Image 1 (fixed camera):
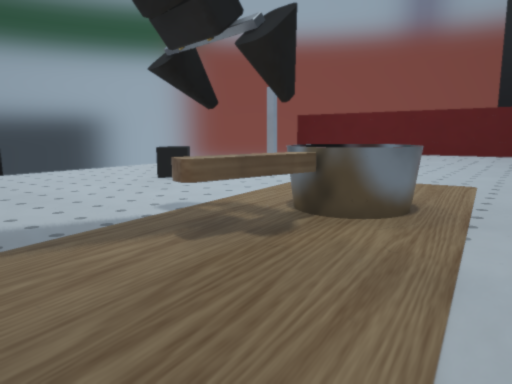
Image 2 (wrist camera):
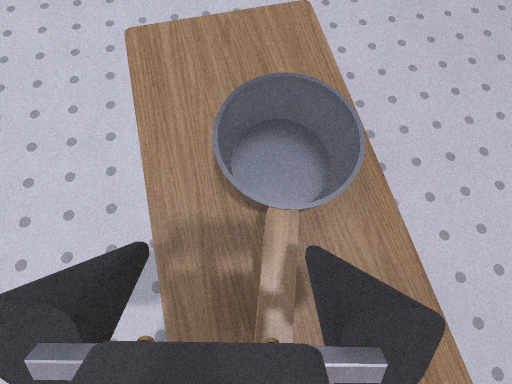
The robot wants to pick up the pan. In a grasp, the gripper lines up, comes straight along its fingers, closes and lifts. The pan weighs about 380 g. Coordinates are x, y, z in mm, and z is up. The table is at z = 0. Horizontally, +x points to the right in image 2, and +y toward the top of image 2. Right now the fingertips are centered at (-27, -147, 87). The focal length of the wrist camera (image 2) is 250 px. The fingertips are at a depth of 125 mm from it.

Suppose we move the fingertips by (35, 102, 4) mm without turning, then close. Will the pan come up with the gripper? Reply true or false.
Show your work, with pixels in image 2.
Open fingertips: (225, 75) and (354, 81)
Their height above the table: 91 mm
Way in: clear.
Between the pads: nothing. They close 45 mm short of it.
Answer: false

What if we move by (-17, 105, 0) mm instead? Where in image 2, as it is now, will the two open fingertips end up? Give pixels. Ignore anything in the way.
(141, 74) and (268, 79)

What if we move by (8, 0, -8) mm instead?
(170, 251) and (317, 254)

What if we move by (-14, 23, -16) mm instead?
(140, 211) and (273, 214)

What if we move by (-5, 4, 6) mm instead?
(134, 239) and (296, 243)
